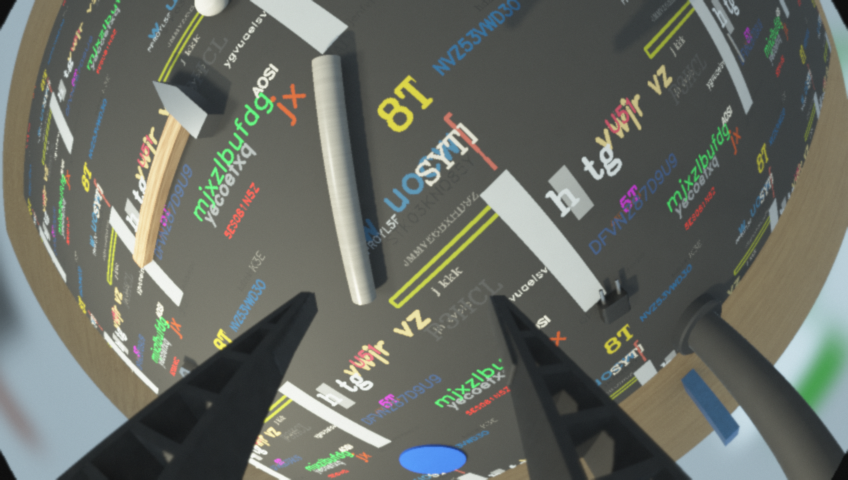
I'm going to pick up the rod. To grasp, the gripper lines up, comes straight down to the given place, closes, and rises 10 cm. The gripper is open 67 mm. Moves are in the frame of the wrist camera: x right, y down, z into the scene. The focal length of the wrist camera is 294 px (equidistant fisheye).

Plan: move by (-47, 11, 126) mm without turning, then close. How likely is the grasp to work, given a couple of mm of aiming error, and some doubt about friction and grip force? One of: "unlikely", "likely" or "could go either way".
could go either way

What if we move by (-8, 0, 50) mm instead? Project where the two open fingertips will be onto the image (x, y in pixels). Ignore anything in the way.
(334, 282) and (454, 285)

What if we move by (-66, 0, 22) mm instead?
(221, 285) and (333, 293)
